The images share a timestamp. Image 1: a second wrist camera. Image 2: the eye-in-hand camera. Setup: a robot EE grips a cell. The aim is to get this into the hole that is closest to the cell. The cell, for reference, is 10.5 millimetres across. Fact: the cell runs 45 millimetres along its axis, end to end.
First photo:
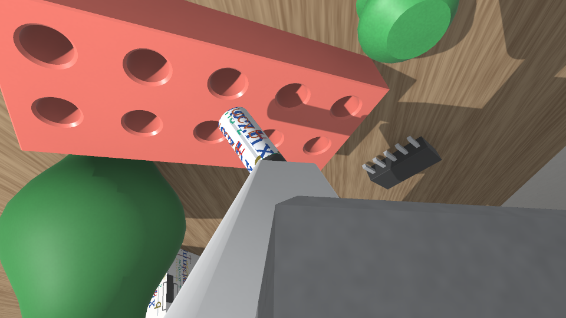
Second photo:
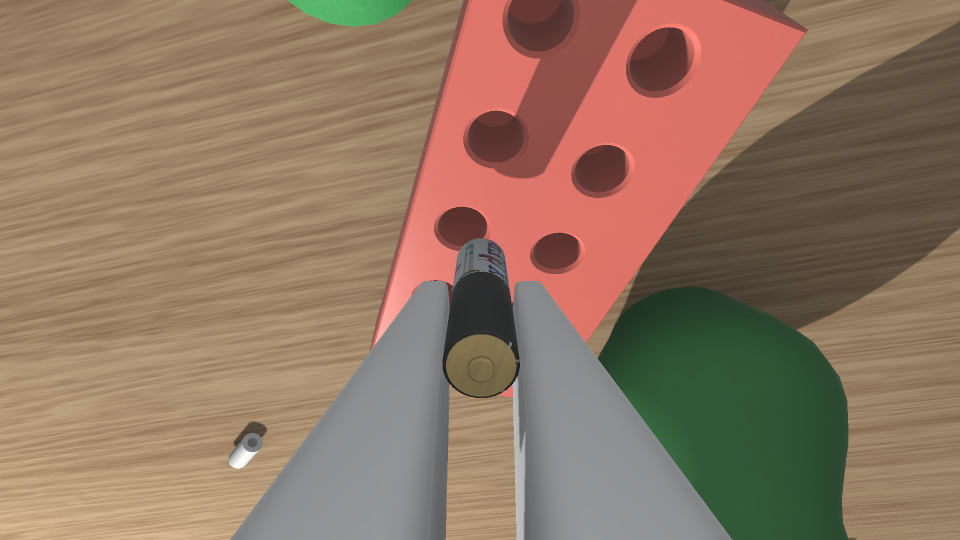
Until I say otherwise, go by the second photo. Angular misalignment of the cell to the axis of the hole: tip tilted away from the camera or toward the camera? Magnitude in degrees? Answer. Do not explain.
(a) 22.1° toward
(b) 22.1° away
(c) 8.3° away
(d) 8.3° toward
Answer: b

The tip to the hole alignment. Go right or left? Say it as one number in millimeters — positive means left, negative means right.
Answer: +4.4

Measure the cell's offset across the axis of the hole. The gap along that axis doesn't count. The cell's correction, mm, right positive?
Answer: -4.4 mm
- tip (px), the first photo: (232, 119)
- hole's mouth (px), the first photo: (228, 84)
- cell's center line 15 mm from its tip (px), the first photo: (256, 151)
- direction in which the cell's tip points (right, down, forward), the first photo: [-0.55, -0.70, 0.45]
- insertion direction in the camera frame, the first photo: [-0.20, -0.80, 0.57]
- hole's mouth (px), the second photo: (462, 229)
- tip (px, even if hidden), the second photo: (481, 261)
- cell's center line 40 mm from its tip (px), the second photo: (481, 351)
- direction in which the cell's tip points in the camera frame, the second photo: [0.00, -0.34, 0.94]
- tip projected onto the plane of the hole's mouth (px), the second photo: (481, 228)
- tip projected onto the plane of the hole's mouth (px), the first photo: (229, 94)

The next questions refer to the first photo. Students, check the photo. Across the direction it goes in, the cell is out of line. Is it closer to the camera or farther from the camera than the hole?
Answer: Farther
